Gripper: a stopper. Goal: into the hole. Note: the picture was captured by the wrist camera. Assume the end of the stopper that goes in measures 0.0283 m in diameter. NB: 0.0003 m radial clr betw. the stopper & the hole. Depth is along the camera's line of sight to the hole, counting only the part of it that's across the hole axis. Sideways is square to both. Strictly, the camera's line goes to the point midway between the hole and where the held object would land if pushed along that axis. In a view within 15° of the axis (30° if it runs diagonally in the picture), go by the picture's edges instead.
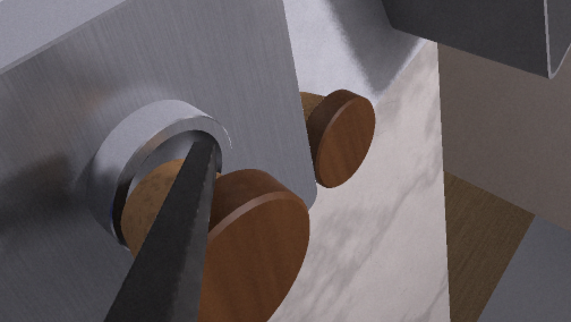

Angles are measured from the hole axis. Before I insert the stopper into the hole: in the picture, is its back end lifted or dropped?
Dropped
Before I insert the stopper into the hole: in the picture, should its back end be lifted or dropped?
Lifted
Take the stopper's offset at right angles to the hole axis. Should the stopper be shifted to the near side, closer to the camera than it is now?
No
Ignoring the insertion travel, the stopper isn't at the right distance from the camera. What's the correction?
Move it farther from the camera.
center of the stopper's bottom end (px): (165, 202)
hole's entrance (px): (177, 184)
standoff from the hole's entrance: 3 mm
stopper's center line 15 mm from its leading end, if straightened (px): (205, 235)
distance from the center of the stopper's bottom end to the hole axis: 6 mm
